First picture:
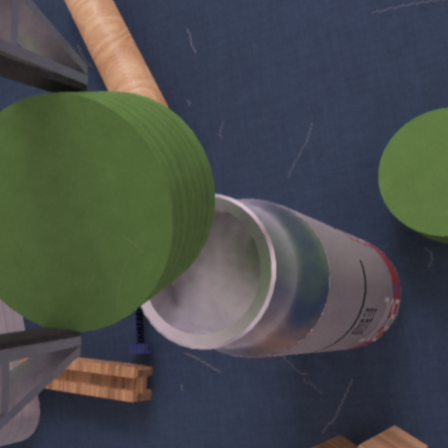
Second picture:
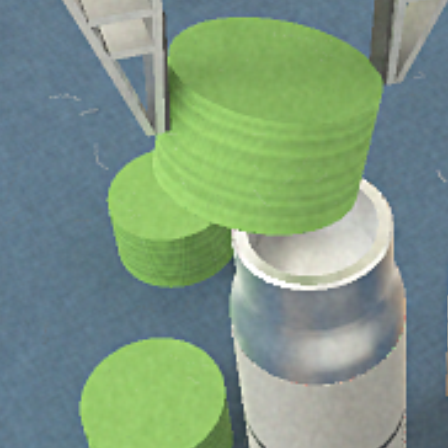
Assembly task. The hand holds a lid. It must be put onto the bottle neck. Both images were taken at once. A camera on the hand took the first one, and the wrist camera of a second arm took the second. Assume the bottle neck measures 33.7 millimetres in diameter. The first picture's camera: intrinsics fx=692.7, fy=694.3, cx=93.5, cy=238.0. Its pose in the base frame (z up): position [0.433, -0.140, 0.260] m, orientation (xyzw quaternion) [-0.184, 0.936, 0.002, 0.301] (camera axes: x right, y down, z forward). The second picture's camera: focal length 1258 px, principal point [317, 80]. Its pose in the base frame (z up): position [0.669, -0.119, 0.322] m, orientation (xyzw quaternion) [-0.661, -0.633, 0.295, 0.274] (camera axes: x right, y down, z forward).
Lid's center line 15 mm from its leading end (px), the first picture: [80, 208]
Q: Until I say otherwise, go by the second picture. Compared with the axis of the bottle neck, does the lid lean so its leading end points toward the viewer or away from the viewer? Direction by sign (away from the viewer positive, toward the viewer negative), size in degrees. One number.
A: -13.3
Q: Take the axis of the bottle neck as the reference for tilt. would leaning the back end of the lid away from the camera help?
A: no
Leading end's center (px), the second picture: [256, 173]
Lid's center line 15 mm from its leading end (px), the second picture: [269, 105]
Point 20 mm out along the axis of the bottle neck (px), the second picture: [307, 156]
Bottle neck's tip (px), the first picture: [198, 270]
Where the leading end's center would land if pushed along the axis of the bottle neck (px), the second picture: [265, 261]
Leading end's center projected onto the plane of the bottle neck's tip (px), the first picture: [178, 214]
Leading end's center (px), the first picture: [116, 195]
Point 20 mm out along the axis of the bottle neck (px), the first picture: [153, 262]
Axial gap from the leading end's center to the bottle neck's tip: 25.7 mm
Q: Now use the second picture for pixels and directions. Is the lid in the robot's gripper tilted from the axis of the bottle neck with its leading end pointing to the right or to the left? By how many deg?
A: 14.2 degrees left
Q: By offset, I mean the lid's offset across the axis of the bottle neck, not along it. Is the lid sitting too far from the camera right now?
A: No
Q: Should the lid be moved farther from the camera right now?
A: Yes
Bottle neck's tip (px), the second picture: [312, 223]
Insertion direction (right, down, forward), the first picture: [0.56, 0.11, 0.82]
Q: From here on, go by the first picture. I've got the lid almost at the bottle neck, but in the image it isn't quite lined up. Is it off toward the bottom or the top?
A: top
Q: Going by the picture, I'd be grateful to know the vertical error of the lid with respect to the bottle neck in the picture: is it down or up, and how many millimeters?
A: Up, 10.9 mm
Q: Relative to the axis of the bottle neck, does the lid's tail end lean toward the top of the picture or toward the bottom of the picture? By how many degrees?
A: 15.4 degrees down
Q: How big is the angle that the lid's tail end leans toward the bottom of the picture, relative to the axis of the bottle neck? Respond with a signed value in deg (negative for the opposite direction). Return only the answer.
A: 15.4
